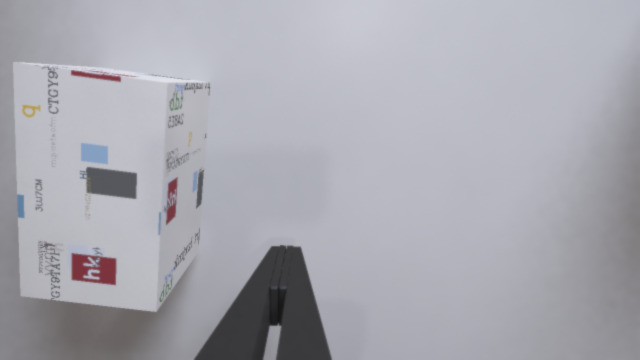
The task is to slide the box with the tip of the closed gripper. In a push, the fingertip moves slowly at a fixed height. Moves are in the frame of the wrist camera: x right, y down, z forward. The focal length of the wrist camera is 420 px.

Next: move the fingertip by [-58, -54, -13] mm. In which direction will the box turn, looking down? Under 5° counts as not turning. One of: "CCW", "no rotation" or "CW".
CCW

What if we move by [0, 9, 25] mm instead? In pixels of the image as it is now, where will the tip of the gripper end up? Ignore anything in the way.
[291, 270]
